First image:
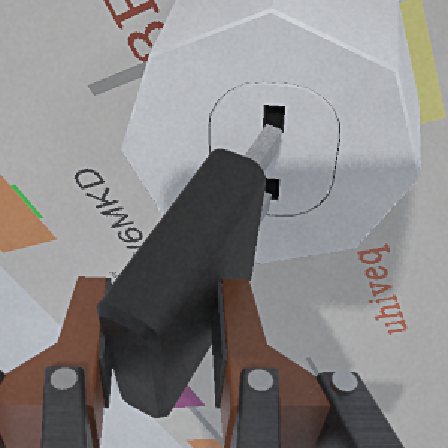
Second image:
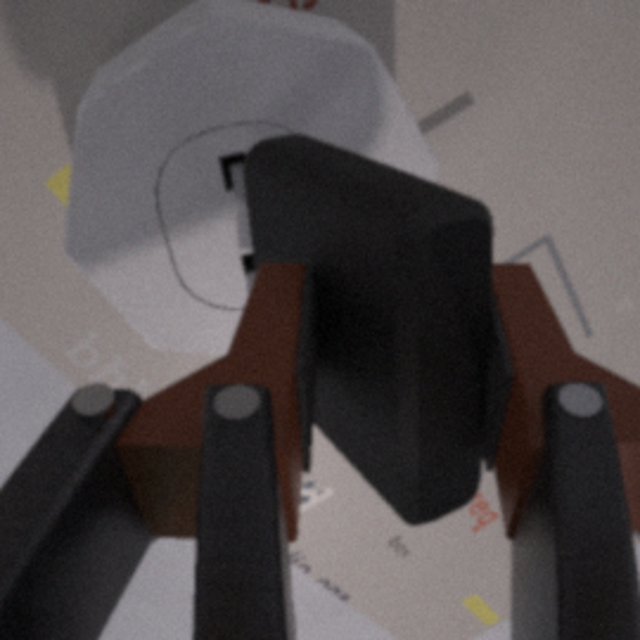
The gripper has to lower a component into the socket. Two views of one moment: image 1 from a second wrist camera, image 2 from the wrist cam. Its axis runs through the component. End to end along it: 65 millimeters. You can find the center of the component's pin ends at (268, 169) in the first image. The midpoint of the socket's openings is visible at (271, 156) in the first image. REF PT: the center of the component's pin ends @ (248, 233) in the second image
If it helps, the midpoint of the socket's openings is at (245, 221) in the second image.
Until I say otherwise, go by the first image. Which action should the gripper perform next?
Tilt the component's tail end 16° right and 7° to the near side, pivoting on its leading end. Turn it 6° counterclockwise, as seen from its tail end. Then guide it straight in.

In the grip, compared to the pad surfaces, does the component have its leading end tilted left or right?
right
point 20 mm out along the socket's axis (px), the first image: (260, 208)
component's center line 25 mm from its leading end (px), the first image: (223, 238)
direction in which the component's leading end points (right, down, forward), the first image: [0.49, -0.76, 0.44]
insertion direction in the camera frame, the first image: [0.21, -0.78, 0.59]
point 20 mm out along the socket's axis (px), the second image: (256, 269)
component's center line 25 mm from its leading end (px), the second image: (305, 275)
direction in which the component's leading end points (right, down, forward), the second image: [-0.47, -0.38, 0.80]
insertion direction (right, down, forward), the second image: [-0.21, -0.54, 0.82]
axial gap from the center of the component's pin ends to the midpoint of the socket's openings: 5.4 mm
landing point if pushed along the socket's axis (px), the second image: (245, 221)
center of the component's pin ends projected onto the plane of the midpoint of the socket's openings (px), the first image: (271, 156)
